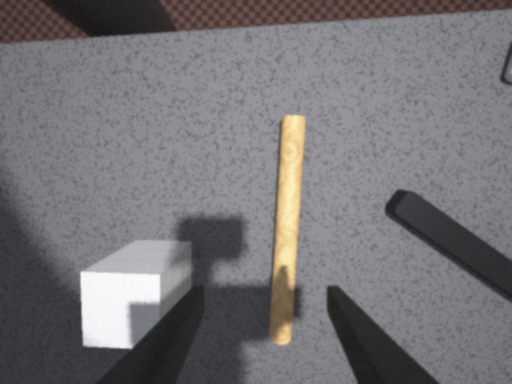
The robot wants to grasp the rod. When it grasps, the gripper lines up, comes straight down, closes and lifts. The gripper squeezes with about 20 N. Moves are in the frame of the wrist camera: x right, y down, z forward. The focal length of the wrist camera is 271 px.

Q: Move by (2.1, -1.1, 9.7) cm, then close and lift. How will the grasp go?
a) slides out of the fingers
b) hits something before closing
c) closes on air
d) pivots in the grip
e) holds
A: c

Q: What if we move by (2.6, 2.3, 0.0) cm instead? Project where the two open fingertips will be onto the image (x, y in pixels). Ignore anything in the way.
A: (265, 351) and (388, 352)

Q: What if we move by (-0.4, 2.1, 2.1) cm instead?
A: (204, 323) and (307, 323)

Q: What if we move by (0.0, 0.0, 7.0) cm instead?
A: (224, 257) and (299, 257)

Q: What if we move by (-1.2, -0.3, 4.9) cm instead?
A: (200, 261) and (285, 261)
